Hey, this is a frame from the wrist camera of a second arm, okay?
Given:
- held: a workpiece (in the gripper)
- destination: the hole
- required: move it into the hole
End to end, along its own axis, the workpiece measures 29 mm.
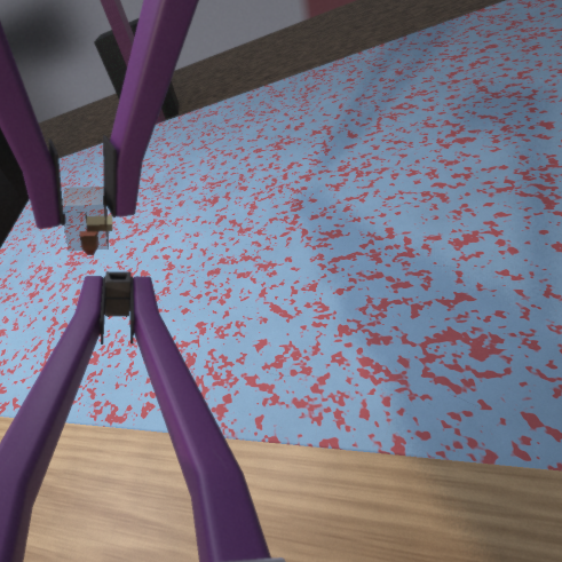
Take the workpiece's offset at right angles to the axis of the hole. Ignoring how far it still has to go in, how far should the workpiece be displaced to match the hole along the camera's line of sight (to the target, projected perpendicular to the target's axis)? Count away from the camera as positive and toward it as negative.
-4.1 mm

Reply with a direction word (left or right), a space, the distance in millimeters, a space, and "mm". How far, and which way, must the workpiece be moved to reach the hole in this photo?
right 11.6 mm

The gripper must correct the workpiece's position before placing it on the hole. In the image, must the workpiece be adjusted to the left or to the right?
To the right

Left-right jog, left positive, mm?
-11.6 mm

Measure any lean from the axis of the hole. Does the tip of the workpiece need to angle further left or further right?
Further left

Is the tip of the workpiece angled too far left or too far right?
Too far right
